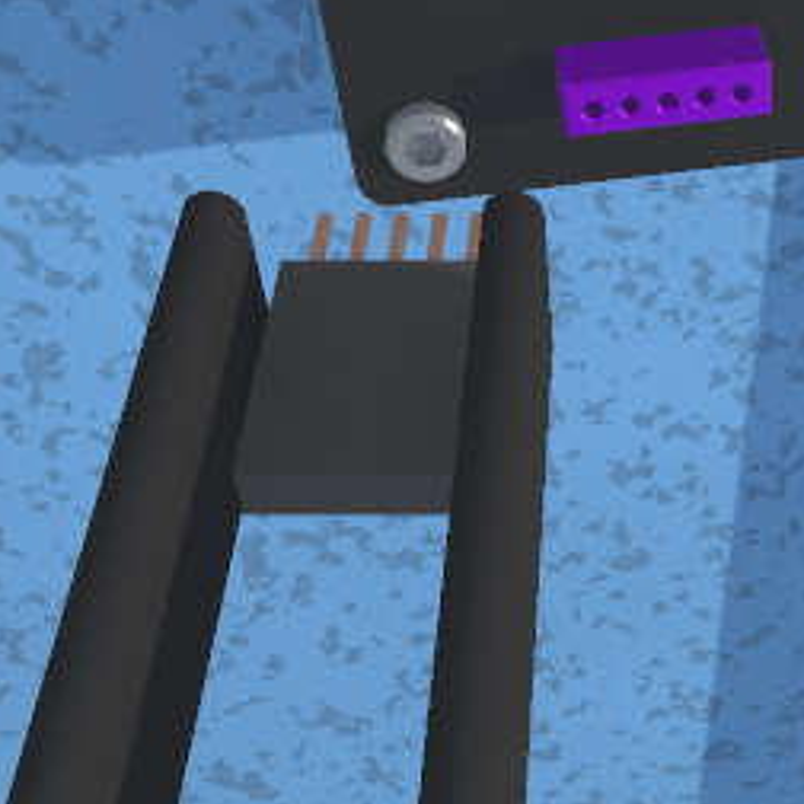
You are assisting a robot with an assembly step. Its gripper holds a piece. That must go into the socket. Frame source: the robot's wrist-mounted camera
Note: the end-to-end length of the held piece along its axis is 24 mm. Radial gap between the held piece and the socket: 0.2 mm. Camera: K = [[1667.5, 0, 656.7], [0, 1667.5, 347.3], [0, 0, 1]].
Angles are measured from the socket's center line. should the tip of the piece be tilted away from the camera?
yes

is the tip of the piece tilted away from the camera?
no

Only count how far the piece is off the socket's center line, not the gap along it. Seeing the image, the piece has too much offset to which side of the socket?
The left

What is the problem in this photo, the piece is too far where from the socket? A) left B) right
A

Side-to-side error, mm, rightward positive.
-18.6 mm

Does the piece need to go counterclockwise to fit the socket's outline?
Yes

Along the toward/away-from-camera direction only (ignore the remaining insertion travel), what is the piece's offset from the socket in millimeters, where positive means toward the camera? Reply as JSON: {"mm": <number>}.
{"mm": -3.8}

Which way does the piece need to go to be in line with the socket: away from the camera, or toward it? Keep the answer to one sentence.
It needs to go toward the camera.

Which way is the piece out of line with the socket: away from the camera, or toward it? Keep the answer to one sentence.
It is out of line away from the camera.

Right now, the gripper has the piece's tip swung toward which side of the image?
Right

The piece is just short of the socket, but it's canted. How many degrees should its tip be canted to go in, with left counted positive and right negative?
+7°
